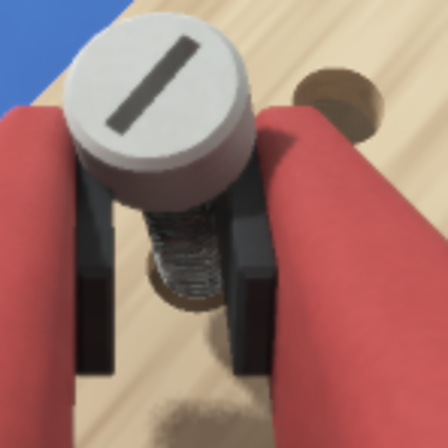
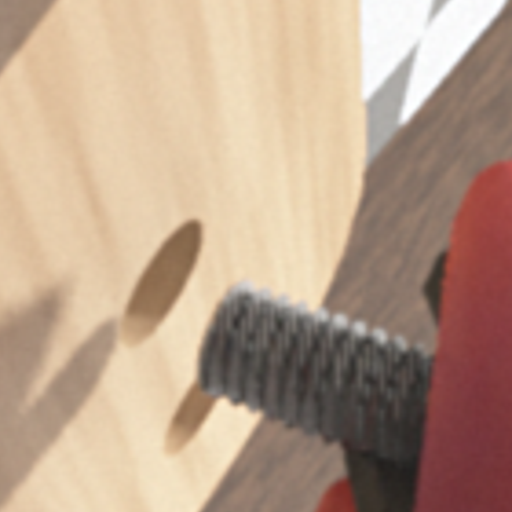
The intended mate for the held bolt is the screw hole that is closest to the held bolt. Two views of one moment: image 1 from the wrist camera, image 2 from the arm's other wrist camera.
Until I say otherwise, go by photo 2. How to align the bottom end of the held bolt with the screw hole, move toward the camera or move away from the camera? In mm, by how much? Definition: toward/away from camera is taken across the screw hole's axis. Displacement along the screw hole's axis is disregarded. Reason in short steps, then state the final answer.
Photo 2: tip at (222, 335), screw hole at (162, 284)
Photo 1: tip at (199, 262), screw hole at (196, 267)
Let g be the gap along the axis, d the offset away from photo 2's camera, and s the offset downward in photo 2
s ≈ 0.7 mm
In photo 2 it looks 3.7 mm out along the axis: 0.95 g + 0.3 d = 3.7
In photo 1 it looks 0.3 mm out along the axis: 0.45 g + 0.86 d - 0.25 s = 0.3
Solving: g = 4.5 mm, d = -1.8 mm
=> away, 1.8 mm
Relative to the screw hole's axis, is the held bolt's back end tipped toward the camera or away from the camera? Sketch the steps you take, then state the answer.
If it were straight, the held bolt would be seen about 75° from end-on
It's seen about 71° from end-on
Its back end leans 75 - 71 = 4° toward the camera, so its tip points away from the camera
=> toward
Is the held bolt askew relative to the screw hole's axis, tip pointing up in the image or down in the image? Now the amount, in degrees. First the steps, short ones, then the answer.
Tip at (222, 335)
10 mm back along its center line: (420, 413)
If it were straight, that would be at (408, 444)
The difference has a component of 33.0 px up in the image
At about 21.99 px/mm, that's 33.0 / 21.99 = 1.5 mm
Its back end leans asin(1.5 / 10) = 9° that way, so its tip points down in the image
=> down, 9 deg
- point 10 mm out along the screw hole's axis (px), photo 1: (203, 203)
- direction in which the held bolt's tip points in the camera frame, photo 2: [-0.82, -0.30, 0.48]
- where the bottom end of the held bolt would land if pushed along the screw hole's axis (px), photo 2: (146, 291)
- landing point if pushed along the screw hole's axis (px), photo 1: (196, 289)
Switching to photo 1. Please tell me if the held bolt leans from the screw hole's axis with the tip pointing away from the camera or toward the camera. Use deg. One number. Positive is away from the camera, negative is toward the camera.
1
